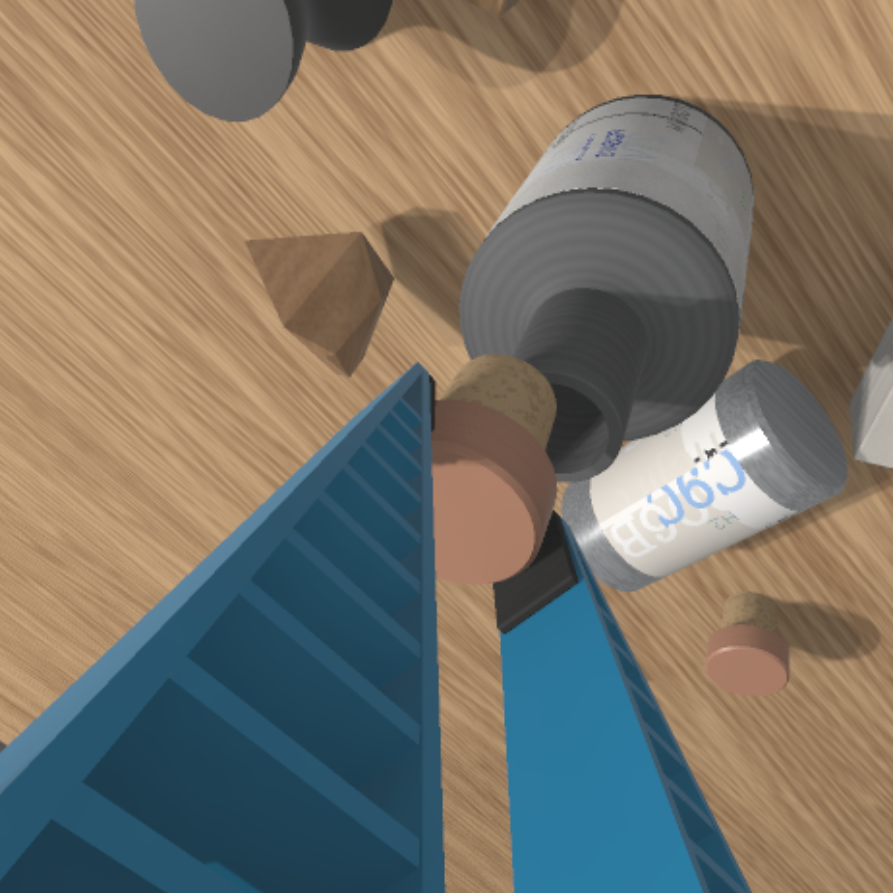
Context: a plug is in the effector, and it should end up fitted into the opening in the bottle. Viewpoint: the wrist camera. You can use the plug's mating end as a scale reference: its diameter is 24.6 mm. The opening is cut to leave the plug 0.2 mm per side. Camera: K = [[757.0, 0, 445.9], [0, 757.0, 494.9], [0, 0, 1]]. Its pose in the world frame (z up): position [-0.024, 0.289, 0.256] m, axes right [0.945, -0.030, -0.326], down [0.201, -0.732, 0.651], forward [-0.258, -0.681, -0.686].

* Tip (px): [503, 400]
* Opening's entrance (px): [552, 430]
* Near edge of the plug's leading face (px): [519, 359]
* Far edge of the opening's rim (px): [534, 468]
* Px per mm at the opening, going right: 4.5
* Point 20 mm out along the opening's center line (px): [530, 488]
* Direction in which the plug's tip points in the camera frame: [0.33, -0.65, 0.69]
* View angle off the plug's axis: 38.5°
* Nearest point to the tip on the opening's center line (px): [545, 447]
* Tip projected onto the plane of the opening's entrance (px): [511, 384]
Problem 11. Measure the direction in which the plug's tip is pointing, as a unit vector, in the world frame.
[0.00, 0.00, -1.00]
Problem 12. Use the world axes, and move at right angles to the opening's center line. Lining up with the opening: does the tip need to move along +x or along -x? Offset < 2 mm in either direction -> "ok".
+x
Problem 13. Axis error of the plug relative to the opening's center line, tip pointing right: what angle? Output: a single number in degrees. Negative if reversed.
0.0
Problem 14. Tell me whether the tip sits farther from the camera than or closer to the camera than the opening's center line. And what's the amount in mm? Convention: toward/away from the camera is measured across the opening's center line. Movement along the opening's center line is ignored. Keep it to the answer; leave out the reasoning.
Closer, 7 mm
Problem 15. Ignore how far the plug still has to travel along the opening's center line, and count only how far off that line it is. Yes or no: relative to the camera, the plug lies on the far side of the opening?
No
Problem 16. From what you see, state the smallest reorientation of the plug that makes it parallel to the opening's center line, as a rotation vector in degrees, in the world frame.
[0, 0, 0]
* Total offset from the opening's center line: 14 mm
